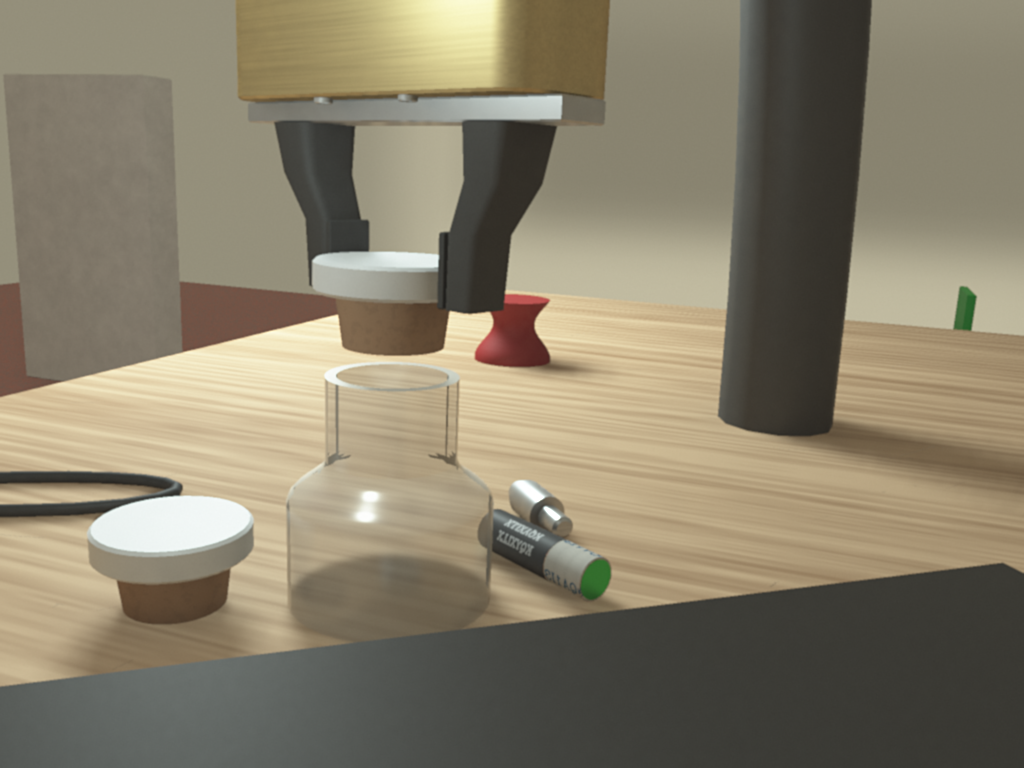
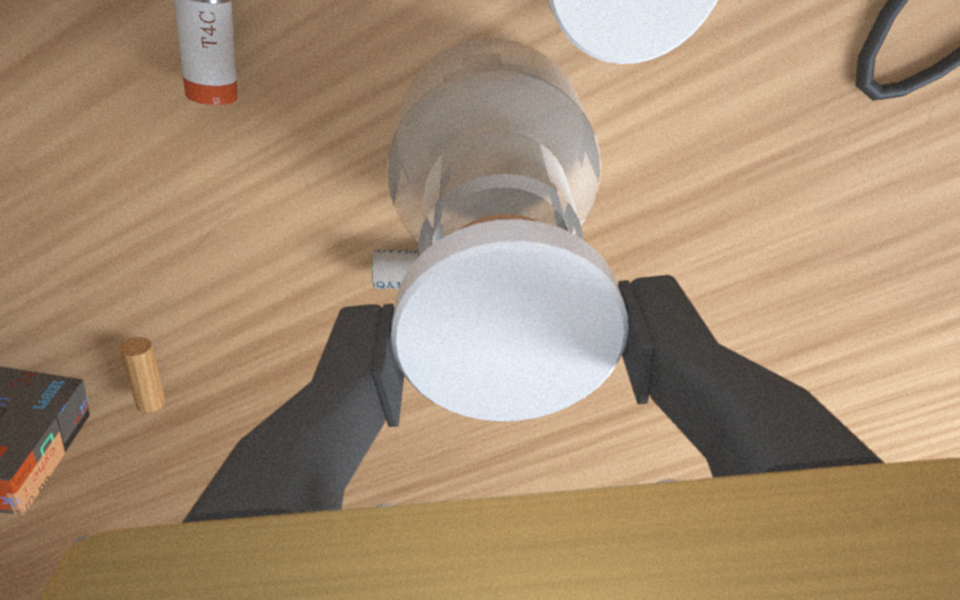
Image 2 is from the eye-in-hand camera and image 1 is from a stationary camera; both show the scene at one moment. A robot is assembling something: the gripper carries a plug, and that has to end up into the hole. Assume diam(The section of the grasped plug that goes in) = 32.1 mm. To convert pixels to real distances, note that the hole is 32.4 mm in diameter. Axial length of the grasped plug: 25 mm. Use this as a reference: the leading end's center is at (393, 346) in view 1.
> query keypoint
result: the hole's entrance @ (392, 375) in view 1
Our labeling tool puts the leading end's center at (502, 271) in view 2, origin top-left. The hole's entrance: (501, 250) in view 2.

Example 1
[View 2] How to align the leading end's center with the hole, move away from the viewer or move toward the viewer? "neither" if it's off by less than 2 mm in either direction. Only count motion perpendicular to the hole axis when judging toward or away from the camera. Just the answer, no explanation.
neither
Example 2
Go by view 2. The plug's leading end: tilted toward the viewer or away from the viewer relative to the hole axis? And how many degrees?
0°
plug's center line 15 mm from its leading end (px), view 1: (394, 293)
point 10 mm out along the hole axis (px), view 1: (393, 341)
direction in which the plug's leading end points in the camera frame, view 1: [-0.04, 0.97, 0.22]
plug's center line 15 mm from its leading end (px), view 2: (507, 313)
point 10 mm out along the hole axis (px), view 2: (503, 274)
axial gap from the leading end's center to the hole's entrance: 8.7 mm
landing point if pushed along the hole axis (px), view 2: (500, 250)
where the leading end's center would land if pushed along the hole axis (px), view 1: (393, 375)
